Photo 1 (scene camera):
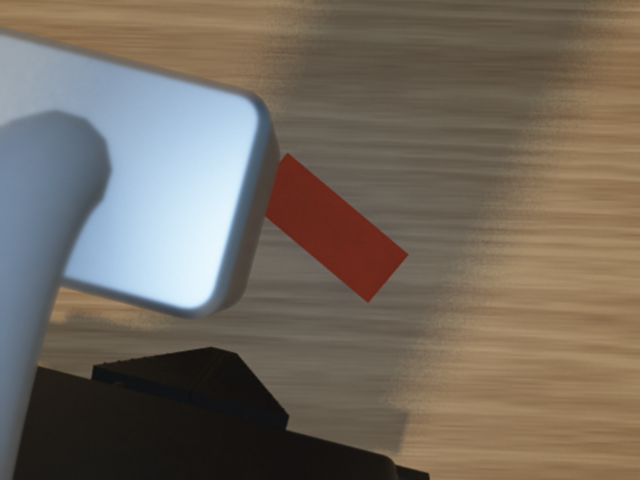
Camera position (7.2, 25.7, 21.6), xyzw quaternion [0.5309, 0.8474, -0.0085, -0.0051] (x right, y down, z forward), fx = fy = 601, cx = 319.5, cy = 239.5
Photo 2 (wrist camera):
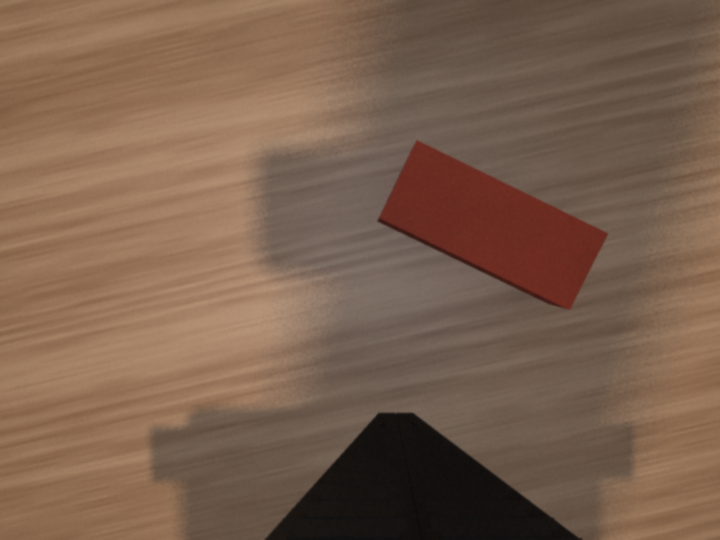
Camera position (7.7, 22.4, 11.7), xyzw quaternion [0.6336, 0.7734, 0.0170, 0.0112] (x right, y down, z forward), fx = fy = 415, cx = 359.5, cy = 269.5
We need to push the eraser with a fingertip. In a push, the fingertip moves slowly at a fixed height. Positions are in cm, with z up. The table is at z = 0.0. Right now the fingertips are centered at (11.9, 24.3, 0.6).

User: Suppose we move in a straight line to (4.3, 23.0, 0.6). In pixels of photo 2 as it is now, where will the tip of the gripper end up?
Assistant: (405, 131)

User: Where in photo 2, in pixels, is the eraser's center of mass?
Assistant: (486, 227)

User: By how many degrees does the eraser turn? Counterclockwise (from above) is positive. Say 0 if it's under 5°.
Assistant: -40
